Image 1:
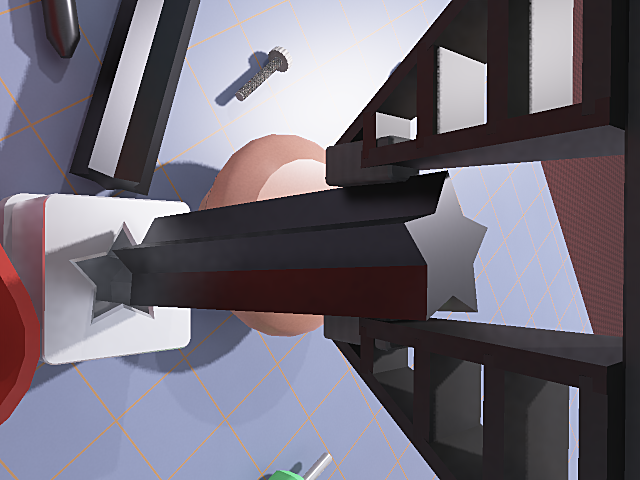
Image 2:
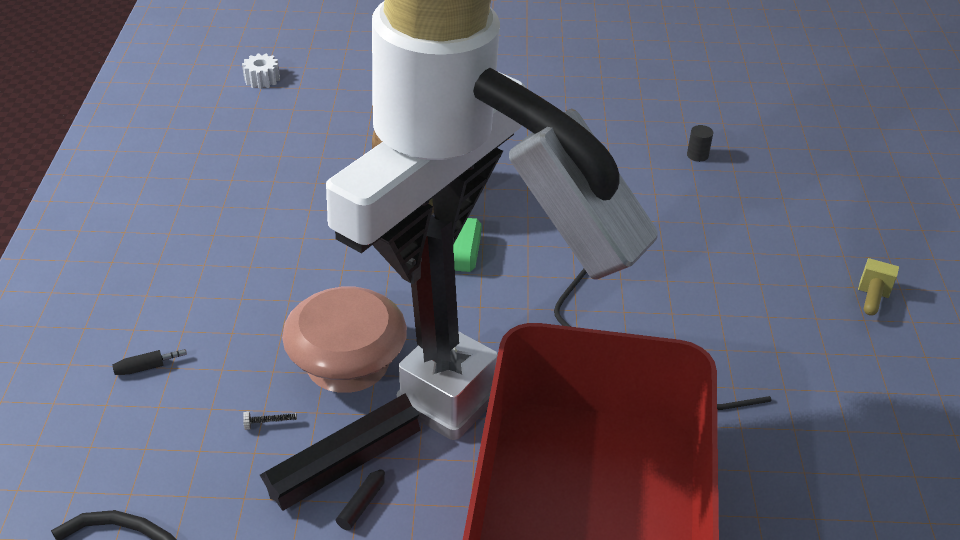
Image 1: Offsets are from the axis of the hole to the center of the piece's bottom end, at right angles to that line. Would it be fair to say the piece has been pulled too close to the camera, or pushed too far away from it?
pushed
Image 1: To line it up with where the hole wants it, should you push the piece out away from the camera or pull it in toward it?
Pull in
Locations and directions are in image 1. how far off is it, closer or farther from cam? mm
farther, 4.7 mm
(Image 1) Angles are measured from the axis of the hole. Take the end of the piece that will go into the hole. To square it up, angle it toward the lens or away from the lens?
Away from the lens
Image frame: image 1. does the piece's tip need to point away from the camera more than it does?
yes
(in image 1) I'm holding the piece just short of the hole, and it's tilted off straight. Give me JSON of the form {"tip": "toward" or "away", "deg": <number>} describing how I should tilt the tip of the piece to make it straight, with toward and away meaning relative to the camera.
{"tip": "away", "deg": 2}
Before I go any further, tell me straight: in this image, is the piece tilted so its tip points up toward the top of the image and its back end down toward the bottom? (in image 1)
No
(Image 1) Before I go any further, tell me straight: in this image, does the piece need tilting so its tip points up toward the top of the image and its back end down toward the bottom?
Yes
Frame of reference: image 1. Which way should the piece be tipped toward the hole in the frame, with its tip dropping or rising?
rising
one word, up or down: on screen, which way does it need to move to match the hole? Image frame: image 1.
down
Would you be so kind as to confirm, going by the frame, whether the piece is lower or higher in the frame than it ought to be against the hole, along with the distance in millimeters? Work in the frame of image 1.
Higher, 3.3 mm
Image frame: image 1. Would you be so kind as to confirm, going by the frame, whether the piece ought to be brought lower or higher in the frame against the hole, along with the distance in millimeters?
Lower, 3.3 mm
